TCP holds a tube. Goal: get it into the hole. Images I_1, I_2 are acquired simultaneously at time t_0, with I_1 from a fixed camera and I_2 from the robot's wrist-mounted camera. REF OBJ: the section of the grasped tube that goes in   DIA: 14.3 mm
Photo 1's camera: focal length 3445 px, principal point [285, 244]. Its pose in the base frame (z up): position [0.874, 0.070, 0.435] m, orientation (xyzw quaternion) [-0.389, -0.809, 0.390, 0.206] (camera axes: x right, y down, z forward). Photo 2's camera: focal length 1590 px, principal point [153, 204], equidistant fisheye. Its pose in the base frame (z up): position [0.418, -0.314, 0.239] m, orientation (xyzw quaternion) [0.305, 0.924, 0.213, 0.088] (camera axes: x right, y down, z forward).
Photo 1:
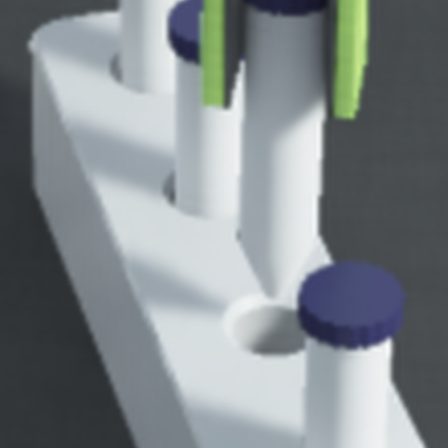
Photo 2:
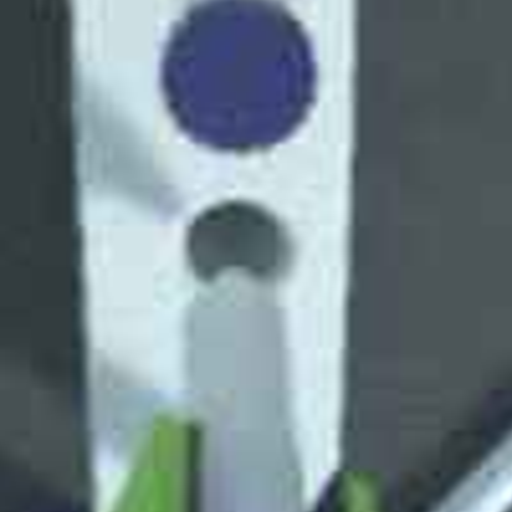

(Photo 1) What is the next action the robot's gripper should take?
It's lined up and straight, so guide it straight in.
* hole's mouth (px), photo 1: [273, 324]
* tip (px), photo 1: [274, 293]
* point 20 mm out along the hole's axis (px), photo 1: [276, 238]
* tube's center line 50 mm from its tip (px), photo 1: [284, 68]
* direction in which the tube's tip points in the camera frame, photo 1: [-0.04, 0.79, 0.61]
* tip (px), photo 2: [233, 279]
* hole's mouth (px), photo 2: [234, 251]
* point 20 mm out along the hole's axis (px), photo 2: [236, 322]
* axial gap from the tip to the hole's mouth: 7.6 mm
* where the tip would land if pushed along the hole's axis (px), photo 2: [232, 254]
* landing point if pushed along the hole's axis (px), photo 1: [272, 325]
